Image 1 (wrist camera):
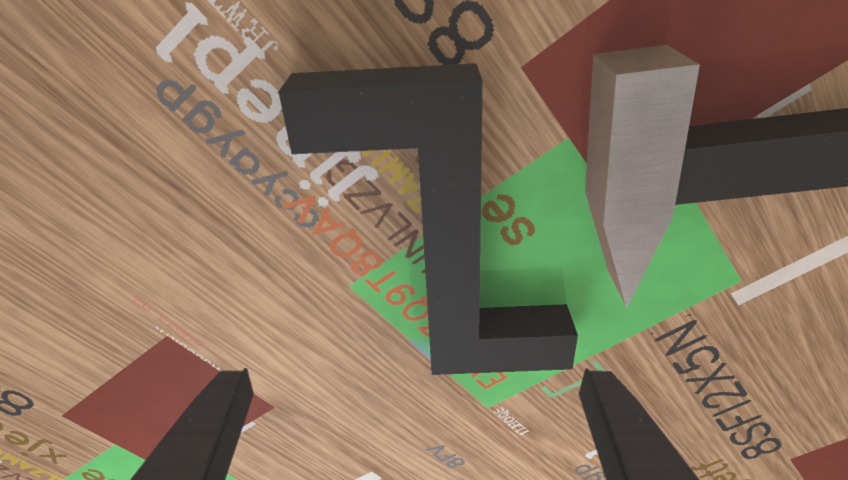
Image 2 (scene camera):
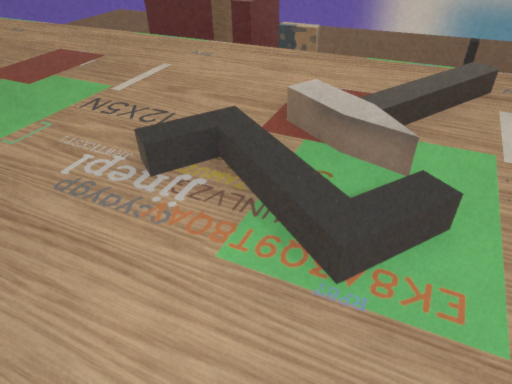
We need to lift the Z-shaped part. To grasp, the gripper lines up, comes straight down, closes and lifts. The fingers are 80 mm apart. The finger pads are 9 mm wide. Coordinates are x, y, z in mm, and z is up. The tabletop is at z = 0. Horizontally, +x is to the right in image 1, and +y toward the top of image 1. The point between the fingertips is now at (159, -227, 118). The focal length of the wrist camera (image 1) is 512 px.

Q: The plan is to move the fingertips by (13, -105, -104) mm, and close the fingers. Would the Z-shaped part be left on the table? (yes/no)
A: yes
